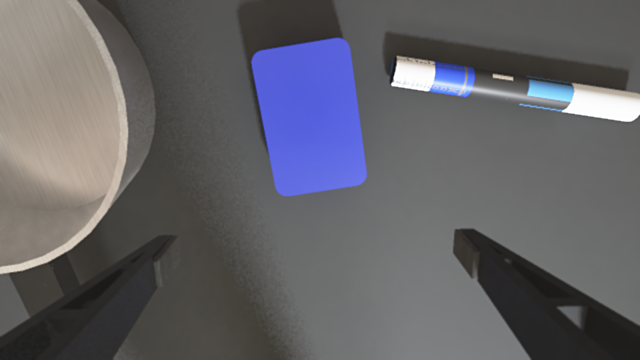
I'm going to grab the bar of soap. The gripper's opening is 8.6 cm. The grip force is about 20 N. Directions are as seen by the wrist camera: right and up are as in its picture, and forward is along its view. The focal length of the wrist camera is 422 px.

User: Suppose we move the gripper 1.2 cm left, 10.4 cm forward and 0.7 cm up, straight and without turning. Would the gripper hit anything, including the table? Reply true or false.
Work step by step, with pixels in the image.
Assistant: Path of the gripper's tip: (316, 243) to (296, 203)
Height above the table: 12.8 cm to 2.7 cm
Nothing is in the way.
Answer: false
